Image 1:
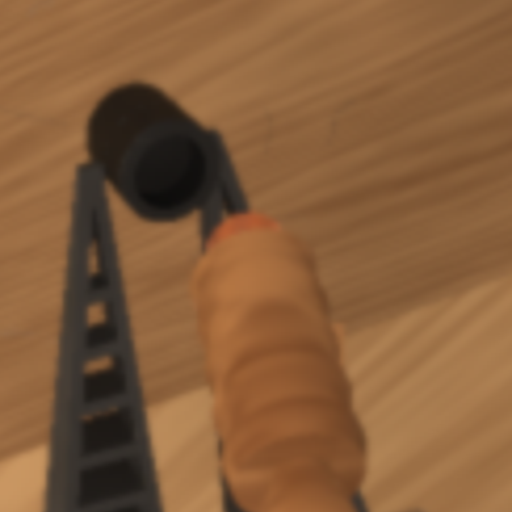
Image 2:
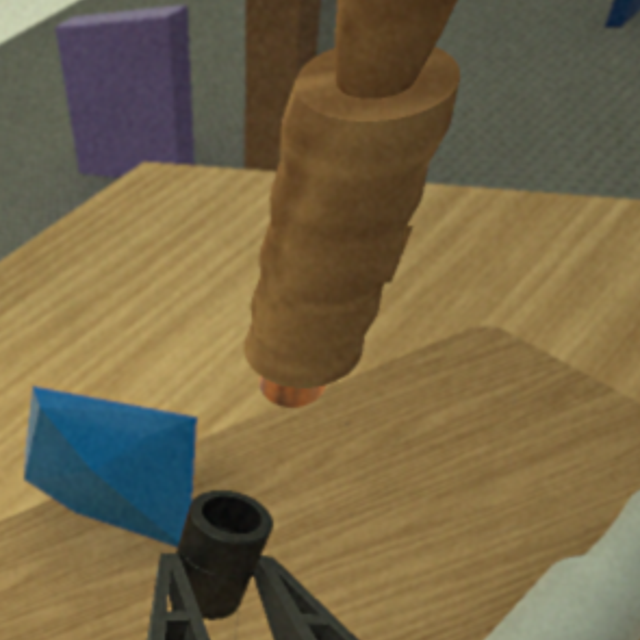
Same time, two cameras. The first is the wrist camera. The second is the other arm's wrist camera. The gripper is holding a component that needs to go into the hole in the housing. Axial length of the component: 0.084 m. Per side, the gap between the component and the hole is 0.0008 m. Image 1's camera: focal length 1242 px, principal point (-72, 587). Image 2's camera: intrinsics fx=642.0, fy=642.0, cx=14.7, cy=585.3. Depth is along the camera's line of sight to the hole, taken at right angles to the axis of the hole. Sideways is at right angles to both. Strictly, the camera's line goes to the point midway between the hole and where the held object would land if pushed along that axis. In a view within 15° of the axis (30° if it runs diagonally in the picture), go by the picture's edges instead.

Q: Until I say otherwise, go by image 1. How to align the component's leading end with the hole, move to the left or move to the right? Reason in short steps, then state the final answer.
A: Tip at (244, 241), hole at (170, 173)
Gap along the axis ≈ 30.1 mm
Pushed straight in, it lands at (181, 177)
Its miss has a component of 11.9 px to the right
Scale that way ≈ 5.83 px/mm
Offset = 11.9 / 5.83 = 2.0 mm
Answer: Left
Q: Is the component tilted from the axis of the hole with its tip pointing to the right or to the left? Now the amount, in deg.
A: 8° right
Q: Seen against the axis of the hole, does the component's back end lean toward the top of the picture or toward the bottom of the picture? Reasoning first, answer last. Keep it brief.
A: Tip at (244, 241)
30 mm back along its center line: (277, 386)
If it were straight, that would be at (325, 325)
The difference has a component of 65.9 px toward the bottom of the picture
At about 7.2 px/mm, that's 65.9 / 7.2 = 9.2 mm
Its back end leans asin(9.2 / 30) = 18° that way, so its tip points toward the top of the picture
Answer: Down
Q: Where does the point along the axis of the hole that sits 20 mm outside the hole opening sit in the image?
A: (209, 213)
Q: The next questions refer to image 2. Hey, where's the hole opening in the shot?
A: (231, 514)
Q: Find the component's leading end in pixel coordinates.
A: (291, 385)
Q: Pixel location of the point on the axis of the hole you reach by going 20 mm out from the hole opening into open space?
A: (261, 431)
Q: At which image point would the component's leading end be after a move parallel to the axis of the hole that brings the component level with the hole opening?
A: (241, 518)
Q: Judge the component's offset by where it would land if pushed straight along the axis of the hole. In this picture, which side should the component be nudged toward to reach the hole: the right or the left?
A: It should be nudged toward the left.
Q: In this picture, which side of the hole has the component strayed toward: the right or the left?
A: It has strayed toward the right.
